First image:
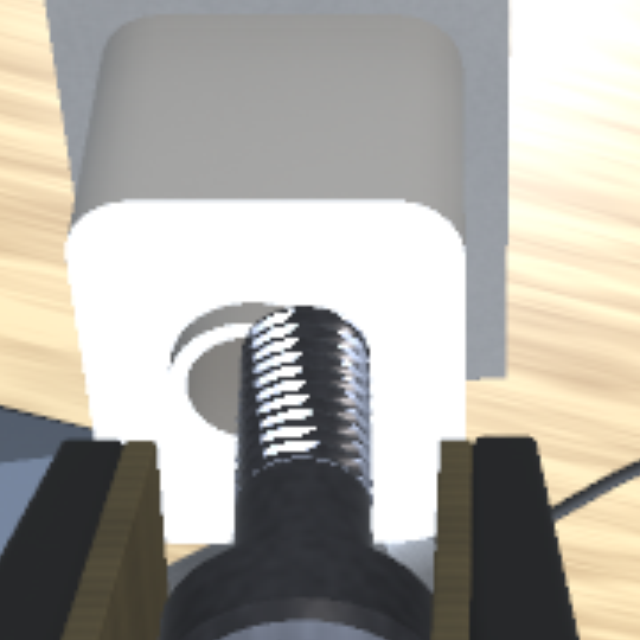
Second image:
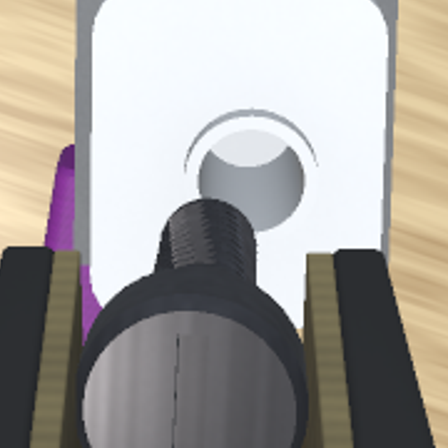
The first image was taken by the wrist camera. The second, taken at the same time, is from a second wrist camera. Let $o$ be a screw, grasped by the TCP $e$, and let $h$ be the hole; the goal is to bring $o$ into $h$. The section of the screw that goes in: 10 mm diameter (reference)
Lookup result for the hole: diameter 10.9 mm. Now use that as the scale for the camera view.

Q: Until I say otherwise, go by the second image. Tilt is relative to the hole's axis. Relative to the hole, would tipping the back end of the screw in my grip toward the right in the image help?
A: Yes
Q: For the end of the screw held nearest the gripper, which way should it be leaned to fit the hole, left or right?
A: right
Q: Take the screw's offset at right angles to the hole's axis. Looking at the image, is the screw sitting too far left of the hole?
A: Yes
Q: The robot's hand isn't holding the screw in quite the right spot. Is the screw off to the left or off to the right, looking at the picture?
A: It's off to the left.
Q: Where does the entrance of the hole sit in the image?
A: (251, 181)
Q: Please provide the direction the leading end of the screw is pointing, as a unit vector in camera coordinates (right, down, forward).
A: [0.05, -0.14, 0.99]
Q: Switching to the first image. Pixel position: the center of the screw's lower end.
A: (305, 351)
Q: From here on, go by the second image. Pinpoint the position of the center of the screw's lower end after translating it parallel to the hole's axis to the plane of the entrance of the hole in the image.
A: (208, 234)
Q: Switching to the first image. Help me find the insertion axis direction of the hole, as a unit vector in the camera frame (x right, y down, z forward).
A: [-0.04, -0.69, 0.72]
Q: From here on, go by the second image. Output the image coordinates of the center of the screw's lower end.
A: (208, 242)
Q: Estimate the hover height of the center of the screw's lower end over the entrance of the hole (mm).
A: 2.2 mm
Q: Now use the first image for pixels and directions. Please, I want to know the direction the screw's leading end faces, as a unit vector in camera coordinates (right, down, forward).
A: [-0.07, -0.69, 0.72]
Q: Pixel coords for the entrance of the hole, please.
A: (256, 389)
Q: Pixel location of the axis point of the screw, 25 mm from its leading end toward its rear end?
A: (302, 591)
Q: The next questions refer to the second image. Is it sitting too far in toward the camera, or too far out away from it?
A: Too far out away from it
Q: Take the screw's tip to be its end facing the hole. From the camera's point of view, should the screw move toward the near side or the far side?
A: Toward the near side.
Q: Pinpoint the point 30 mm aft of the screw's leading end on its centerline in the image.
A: (193, 380)
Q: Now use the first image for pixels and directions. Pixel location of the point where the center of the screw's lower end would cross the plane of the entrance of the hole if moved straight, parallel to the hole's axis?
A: (306, 333)
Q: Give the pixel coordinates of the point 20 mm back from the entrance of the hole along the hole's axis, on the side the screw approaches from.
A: (239, 574)
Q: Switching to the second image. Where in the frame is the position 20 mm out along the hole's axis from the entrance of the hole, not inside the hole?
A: (255, 257)
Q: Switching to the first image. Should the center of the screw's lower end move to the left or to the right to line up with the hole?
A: Left
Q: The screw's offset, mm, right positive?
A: 3.5 mm
